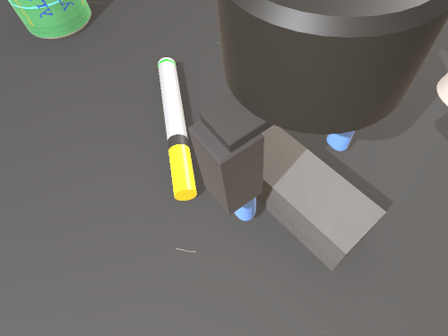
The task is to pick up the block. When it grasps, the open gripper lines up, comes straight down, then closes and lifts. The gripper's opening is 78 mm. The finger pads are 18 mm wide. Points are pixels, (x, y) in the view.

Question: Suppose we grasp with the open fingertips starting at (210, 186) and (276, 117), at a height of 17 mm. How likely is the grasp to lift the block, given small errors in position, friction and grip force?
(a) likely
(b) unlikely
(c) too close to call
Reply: a
